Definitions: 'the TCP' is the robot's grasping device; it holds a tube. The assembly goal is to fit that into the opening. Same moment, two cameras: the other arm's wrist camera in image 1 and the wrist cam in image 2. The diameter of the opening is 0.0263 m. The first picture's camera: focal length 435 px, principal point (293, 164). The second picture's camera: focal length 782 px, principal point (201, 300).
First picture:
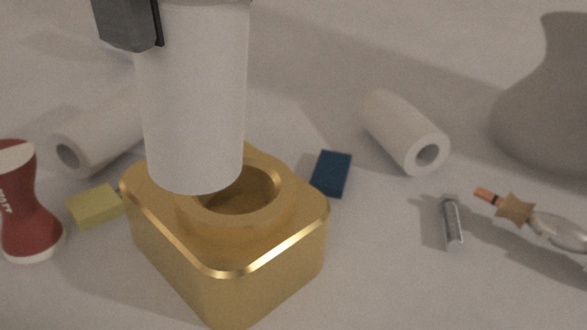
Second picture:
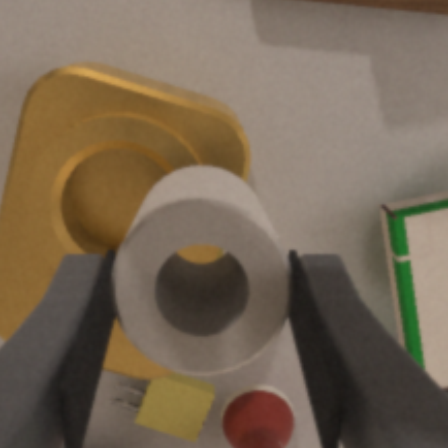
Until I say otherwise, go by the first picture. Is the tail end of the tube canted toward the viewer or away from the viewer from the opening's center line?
toward
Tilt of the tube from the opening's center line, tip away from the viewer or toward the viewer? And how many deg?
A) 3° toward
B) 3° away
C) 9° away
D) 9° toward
B
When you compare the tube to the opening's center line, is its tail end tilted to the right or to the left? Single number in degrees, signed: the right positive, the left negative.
3
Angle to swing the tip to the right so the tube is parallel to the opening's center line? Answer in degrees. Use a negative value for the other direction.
3
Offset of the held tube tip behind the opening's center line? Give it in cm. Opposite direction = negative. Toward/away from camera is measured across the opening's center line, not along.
-1.41
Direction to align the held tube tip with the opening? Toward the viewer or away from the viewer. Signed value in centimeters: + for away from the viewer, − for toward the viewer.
1.41
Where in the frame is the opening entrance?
(235, 183)
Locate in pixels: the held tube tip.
(195, 163)
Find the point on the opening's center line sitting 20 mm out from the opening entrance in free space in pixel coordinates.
(233, 132)
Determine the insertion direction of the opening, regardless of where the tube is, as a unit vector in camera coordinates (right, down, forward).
[-0.05, 0.80, 0.60]
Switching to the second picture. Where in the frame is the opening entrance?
(119, 210)
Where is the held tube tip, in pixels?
(201, 230)
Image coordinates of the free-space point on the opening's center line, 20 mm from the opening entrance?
(109, 232)
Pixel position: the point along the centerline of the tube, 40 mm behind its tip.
(201, 278)
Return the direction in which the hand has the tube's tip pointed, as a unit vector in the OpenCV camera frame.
[0.00, -0.26, 0.97]
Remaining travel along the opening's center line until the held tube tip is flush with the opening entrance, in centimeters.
1.96 cm
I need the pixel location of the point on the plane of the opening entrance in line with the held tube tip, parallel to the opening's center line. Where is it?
(201, 208)
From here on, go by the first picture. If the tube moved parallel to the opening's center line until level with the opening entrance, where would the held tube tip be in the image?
(201, 215)
